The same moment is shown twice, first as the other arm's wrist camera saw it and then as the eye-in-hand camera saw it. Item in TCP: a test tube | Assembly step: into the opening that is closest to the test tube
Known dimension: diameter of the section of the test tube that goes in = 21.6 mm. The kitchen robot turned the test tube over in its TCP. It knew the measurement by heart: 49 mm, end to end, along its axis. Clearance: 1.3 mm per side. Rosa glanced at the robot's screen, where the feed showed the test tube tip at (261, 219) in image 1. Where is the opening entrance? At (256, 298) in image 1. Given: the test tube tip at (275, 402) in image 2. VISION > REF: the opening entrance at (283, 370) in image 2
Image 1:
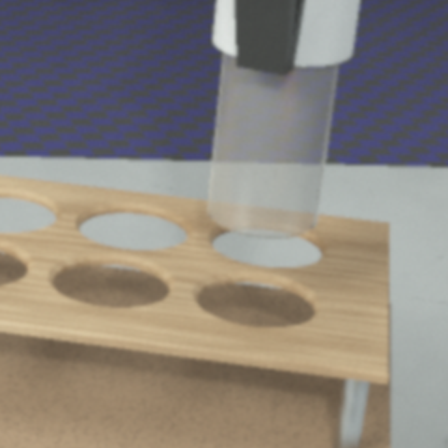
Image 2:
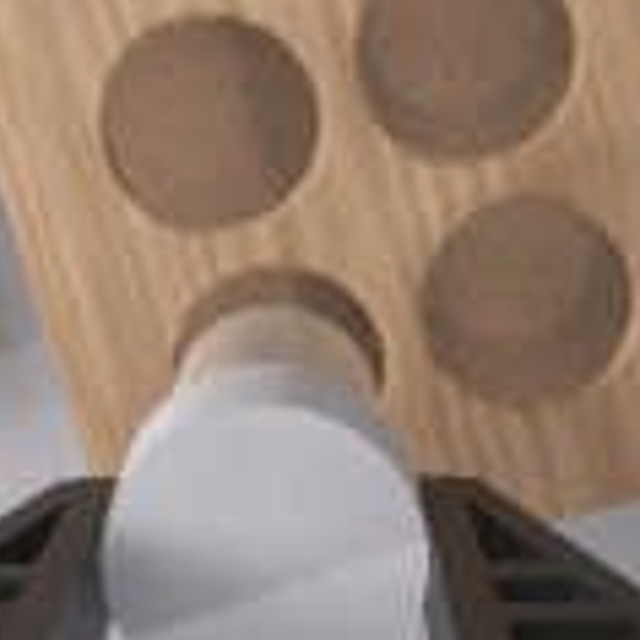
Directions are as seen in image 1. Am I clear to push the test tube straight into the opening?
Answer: Not yet. Shift the test tube 0.9 mm to the right. Then slide it straight in.
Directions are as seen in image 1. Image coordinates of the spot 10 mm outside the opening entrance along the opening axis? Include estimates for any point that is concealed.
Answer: (262, 253)
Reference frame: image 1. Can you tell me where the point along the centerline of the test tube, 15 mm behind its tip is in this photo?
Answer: (270, 147)
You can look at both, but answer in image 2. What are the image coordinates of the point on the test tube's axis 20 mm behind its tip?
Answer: (271, 457)
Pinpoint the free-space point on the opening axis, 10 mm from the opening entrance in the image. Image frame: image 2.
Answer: (281, 392)
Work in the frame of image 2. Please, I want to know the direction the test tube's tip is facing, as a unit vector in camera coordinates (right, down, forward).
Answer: [0.02, -0.23, 0.97]
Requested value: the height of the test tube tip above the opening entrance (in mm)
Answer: 17.4 mm
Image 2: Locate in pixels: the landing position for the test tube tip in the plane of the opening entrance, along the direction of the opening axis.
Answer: (278, 364)
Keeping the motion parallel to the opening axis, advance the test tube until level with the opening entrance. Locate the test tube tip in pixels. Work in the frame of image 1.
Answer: (252, 298)
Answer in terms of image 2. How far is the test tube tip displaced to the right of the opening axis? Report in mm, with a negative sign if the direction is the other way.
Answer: -0.6
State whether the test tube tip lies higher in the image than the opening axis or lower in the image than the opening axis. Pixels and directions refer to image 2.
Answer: Higher
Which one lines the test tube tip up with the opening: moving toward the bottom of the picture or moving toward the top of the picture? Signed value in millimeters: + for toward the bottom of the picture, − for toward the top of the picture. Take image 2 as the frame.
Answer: 0.8
